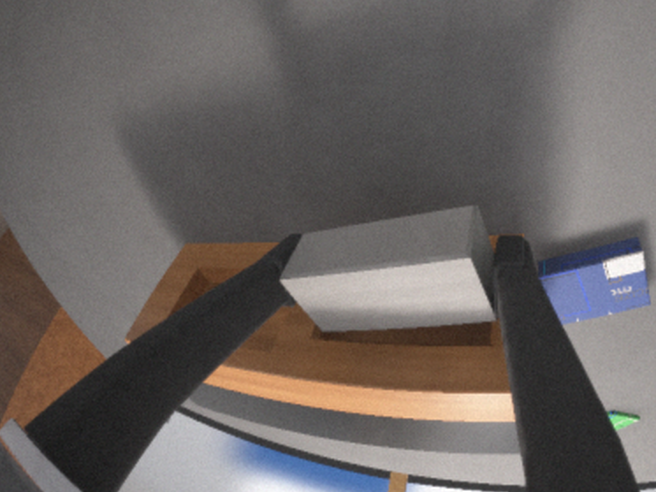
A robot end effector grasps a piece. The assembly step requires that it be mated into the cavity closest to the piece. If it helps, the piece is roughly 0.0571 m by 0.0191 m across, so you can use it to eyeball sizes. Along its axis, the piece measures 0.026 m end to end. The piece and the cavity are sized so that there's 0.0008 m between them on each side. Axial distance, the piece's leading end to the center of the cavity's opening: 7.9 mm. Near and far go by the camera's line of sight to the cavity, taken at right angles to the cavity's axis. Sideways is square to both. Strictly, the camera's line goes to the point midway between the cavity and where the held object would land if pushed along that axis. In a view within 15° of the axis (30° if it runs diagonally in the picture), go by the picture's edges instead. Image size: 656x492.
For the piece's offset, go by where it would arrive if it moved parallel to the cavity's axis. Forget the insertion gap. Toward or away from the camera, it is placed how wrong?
Too much toward the camera
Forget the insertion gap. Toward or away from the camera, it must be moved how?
Away from the camera
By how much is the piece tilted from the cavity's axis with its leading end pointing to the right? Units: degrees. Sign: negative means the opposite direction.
7
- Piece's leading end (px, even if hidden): [408, 304]
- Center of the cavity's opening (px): [402, 313]
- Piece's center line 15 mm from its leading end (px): [387, 271]
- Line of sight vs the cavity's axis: 41°
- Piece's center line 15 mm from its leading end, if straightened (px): [393, 270]
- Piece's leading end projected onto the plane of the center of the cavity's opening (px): [414, 319]
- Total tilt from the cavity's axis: 8°
